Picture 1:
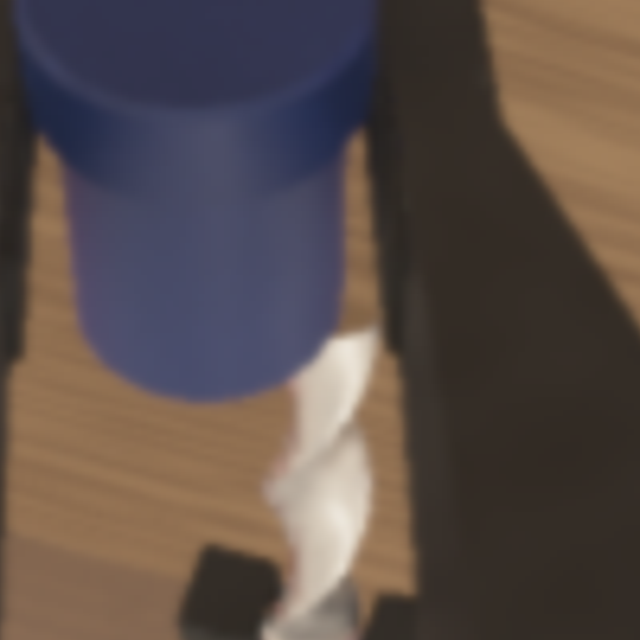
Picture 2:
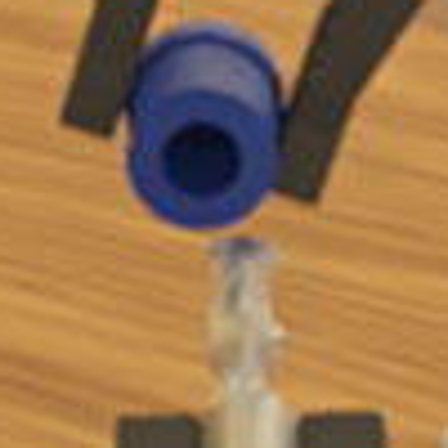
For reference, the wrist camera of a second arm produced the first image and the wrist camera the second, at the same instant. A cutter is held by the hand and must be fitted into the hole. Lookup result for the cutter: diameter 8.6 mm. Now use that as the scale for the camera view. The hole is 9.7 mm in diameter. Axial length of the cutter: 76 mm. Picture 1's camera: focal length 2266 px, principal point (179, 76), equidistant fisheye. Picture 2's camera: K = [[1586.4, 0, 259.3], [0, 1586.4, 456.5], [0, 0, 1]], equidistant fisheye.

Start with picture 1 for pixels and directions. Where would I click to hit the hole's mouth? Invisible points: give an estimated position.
(209, 294)

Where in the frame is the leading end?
(317, 319)

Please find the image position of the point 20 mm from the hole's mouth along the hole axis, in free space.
(216, 466)

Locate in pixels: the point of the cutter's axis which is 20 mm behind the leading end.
(315, 477)

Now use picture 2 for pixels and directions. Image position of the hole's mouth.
(201, 160)

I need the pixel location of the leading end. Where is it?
(247, 252)

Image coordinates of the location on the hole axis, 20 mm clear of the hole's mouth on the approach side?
(197, 221)

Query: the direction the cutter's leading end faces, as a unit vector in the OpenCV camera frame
[-0.01, -0.49, 0.87]

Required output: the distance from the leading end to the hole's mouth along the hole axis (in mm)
9.9

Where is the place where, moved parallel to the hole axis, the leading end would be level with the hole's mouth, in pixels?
(247, 220)

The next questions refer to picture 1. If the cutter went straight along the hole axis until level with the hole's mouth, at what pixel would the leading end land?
(319, 228)

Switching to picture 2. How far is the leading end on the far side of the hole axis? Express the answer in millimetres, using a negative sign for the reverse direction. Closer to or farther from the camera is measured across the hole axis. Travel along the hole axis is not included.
7.5

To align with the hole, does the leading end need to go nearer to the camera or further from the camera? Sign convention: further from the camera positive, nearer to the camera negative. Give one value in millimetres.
-7.5

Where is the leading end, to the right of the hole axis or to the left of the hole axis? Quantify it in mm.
5.6 mm right

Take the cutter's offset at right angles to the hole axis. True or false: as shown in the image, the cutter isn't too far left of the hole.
True

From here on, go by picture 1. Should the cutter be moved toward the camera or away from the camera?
toward the camera

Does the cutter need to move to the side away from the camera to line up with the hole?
No
